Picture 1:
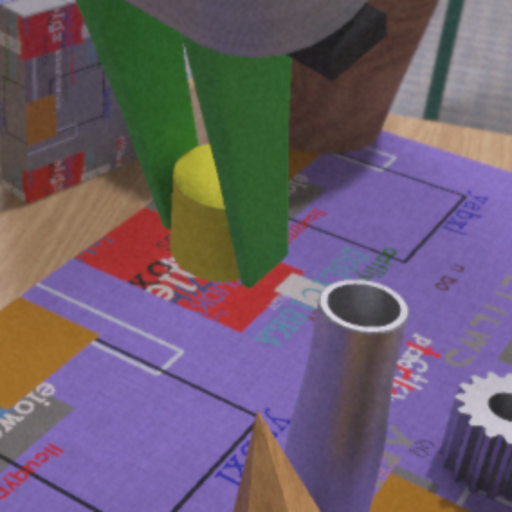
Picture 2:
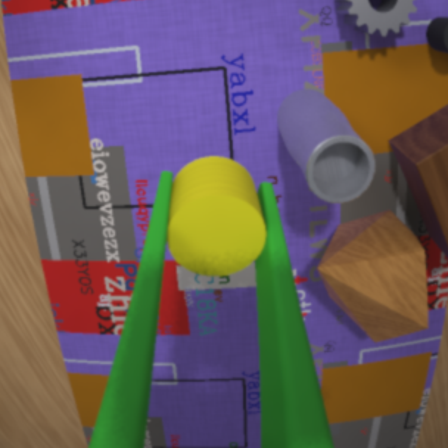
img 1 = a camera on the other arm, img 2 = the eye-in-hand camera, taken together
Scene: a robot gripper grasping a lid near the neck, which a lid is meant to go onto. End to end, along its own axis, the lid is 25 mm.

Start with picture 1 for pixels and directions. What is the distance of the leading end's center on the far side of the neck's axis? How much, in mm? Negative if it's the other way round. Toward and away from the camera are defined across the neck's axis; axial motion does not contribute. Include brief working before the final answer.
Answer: Picture 1: leading end at (219, 248), neck at (363, 304)
Picture 2: leading end at (213, 194), neck at (341, 170)
Let g be the gap along the axis, d the offset away from picture 1's camera, and s the offset to the right in picture 1
s ≈ -38.6 mm
In picture 1 it looks 7.4 mm out along the axis: 0.82 g + 0.57 d + 0.05 s = 7.4
In picture 2 it looks -15.7 mm out along the axis: 0.38 g - 0.92 d + 0.11 s = -15.7
Solving: g = 2.1 mm, d = 13.3 mm
=> 13.3
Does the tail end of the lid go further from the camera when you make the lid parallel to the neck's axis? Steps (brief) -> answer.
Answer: Leading end at (219, 248)
10 mm back along its center line: (222, 219)
If it were straight, that would be at (223, 216)
The difference has a component of 3.0 px nearer to the camera
At about 2.06 px/mm, that's 3.0 / 2.06 = 1.5 mm
Its tail end leans asin(1.5 / 10) = 9° that way, so its leading end points further from the camera
=> yes
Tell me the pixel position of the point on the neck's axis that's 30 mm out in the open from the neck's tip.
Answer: (384, 202)
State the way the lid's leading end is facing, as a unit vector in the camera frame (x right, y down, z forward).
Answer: [-0.01, 0.70, 0.72]
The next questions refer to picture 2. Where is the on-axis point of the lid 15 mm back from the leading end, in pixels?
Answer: (215, 219)
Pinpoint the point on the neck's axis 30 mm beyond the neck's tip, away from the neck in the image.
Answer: (365, 206)
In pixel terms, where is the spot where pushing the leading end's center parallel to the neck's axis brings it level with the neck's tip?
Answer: (213, 192)
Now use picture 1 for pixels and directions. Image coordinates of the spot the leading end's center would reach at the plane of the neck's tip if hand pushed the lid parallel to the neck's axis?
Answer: (219, 254)
